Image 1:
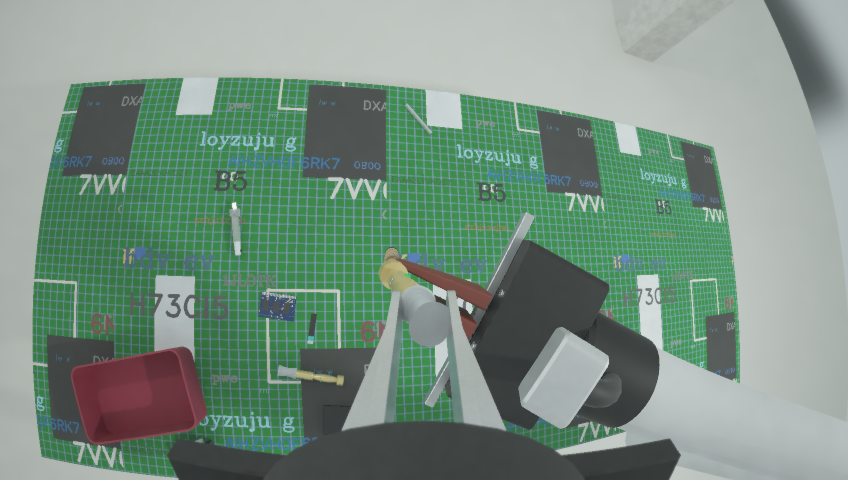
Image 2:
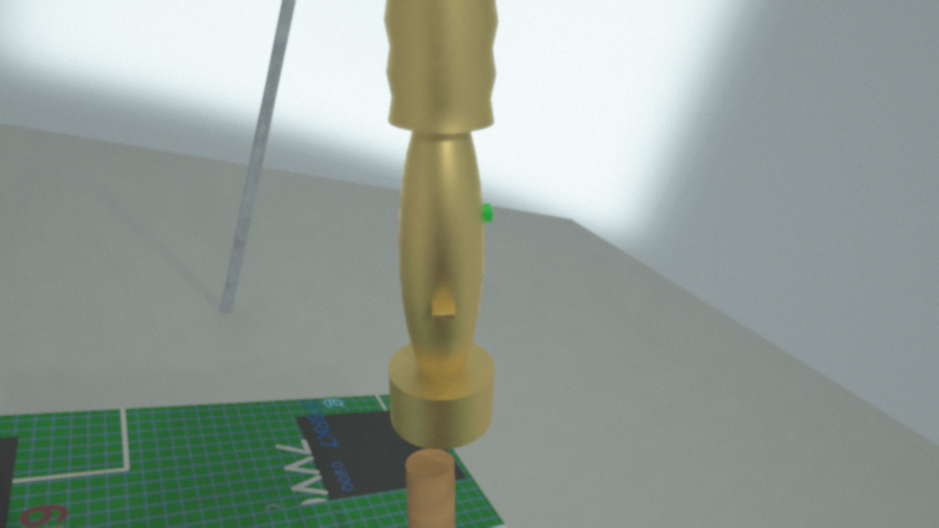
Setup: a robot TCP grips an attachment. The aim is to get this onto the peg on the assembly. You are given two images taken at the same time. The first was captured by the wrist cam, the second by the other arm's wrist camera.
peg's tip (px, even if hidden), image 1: (392, 274)
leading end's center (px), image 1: (391, 272)
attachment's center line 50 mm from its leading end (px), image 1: (410, 296)
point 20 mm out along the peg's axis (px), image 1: (392, 280)
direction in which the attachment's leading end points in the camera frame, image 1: [-0.22, -0.12, 0.97]
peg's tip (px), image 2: (430, 463)
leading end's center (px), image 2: (441, 414)
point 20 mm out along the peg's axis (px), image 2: (426, 330)
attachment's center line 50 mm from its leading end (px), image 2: (441, 21)
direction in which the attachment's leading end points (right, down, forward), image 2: [-0.02, 0.90, 0.44]
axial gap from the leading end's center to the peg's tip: 6.9 mm
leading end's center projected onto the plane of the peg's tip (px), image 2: (442, 457)
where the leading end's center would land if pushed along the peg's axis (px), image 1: (391, 271)
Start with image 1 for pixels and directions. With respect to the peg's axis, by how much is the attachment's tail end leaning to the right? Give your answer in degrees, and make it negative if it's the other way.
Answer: 8.2
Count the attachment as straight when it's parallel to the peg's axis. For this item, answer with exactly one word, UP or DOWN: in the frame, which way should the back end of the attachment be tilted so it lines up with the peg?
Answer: UP
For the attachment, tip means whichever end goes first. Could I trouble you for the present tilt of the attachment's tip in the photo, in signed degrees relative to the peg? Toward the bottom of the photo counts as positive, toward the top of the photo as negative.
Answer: -3.7°
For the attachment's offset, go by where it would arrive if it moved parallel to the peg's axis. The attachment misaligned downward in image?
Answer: No
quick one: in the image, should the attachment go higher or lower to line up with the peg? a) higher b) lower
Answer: b
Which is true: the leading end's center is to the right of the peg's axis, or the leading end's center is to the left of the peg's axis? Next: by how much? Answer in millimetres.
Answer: left, 0.1 mm
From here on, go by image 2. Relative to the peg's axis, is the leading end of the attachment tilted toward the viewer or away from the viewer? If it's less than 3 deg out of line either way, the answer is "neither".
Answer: away
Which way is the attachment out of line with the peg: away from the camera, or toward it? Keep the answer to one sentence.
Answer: It is out of line away from the camera.
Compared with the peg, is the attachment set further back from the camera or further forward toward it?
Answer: Further back
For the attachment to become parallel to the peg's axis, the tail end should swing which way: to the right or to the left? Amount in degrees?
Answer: left, 0.6 deg
